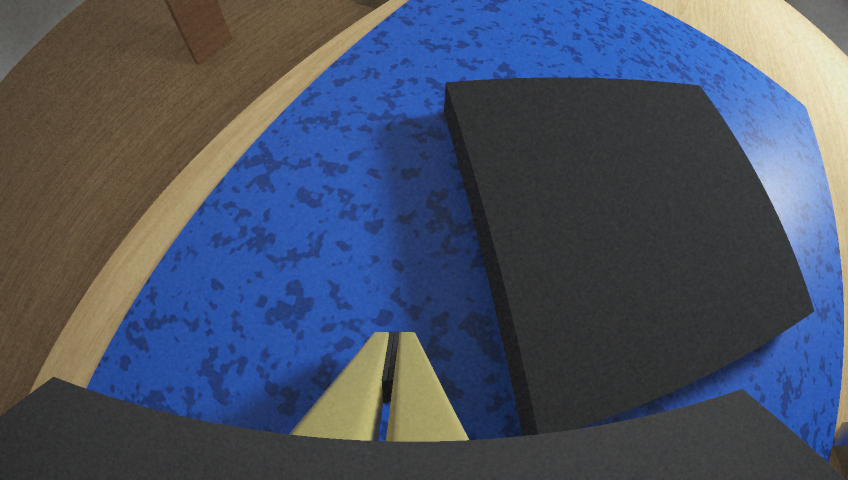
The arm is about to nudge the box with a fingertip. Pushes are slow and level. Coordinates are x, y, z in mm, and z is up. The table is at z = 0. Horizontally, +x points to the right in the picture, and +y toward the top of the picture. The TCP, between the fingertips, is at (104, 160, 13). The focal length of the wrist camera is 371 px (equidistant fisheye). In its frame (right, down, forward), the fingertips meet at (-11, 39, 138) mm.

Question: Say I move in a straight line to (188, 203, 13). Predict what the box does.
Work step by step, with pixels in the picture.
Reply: The push goes from (394, 341) to (585, 241).
In the picture, it goes mostly right.
The center of mass is at (654, 208).
The push's line passes through the center of mass.
Pushing right, through the center of mass, slides it with almost no turn.
Answer: It slides along with almost no turn.
